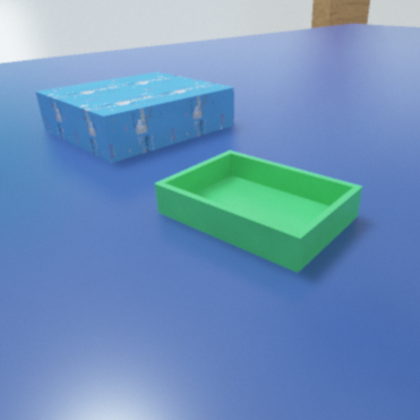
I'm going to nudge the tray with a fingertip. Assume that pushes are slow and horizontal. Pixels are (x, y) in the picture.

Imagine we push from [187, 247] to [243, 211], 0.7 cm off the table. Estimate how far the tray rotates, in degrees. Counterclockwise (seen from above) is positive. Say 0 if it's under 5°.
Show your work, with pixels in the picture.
In the picture, it goes mostly right.
The center of mass is at [257, 204].
The push's line passes through the center of mass.
Pushing right, through the center of mass, slides it with almost no turn.
Answer: 0
